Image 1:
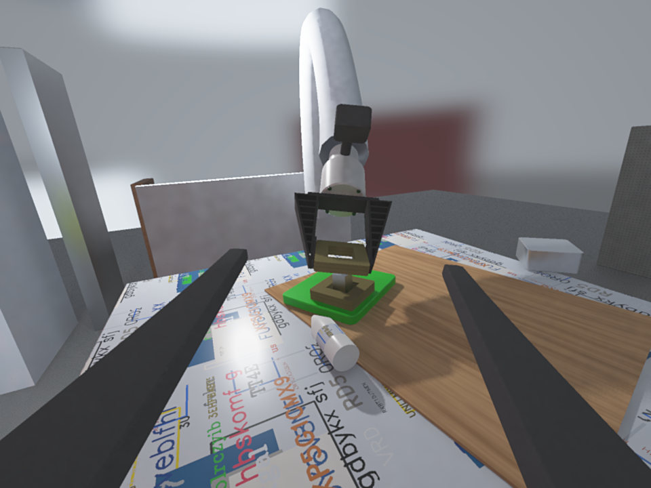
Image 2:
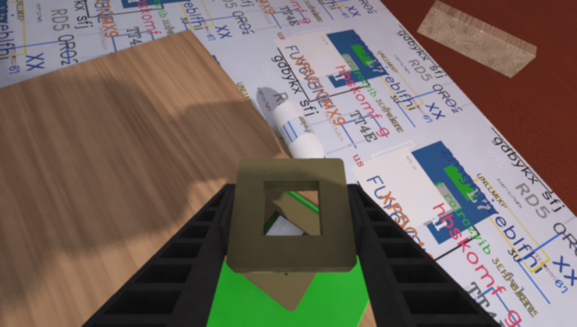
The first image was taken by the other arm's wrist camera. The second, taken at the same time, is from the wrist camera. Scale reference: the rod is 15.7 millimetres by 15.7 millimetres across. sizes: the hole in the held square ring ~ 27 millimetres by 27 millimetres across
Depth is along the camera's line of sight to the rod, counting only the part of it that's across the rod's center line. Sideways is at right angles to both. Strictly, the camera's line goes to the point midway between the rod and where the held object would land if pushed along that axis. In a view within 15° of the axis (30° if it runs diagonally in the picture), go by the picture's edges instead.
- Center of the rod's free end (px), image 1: (342, 272)
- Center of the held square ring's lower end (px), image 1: (340, 261)
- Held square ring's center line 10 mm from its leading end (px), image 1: (341, 252)
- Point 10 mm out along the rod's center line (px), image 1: (342, 264)
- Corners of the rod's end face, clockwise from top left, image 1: (332, 273), (339, 268), (352, 271), (344, 276)
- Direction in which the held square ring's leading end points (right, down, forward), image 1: [-0.09, 0.91, 0.40]
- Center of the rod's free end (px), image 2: (283, 235)
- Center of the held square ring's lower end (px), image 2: (291, 215)
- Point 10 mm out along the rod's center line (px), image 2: (285, 230)
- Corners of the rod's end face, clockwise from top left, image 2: (280, 215), (303, 231), (287, 256), (262, 238)
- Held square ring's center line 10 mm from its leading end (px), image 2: (291, 207)
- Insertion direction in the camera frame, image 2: [-0.14, 0.46, 0.88]
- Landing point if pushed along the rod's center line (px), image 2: (287, 224)
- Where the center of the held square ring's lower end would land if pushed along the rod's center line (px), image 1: (340, 275)
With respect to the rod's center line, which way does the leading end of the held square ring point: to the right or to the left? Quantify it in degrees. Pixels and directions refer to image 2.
Right, 10°
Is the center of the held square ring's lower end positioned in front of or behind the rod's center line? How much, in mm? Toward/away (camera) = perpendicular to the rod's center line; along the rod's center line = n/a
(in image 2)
Behind, 6 mm
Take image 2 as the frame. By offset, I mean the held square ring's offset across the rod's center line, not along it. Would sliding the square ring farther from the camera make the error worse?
Yes
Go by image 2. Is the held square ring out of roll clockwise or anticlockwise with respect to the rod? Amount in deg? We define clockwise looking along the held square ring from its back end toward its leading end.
Anticlockwise, 34°
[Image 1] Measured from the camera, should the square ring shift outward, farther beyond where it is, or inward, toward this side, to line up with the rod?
Outward
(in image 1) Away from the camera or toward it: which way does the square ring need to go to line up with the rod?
away
